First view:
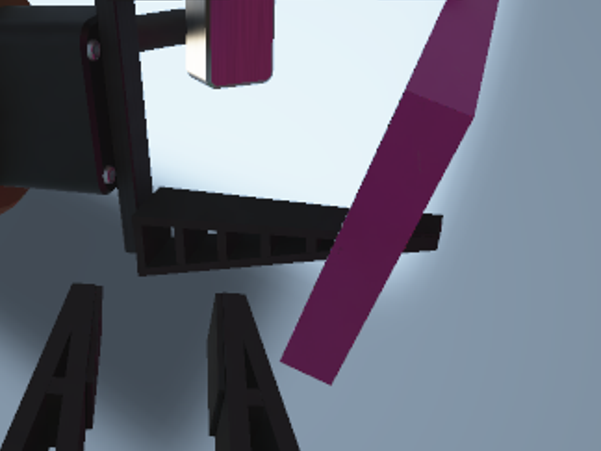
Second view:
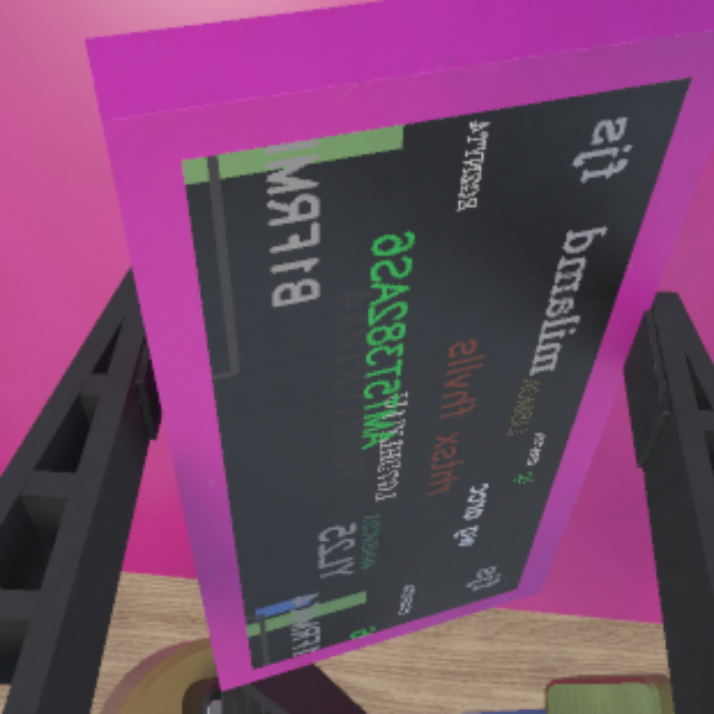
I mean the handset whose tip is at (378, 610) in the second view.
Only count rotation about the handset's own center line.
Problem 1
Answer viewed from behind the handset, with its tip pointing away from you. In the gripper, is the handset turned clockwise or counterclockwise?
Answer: counterclockwise
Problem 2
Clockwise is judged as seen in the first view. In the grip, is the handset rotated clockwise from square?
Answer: yes
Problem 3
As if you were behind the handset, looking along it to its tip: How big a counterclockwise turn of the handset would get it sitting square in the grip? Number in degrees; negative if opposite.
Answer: -20
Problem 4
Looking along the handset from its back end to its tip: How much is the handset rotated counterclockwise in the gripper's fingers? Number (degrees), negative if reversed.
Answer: 20
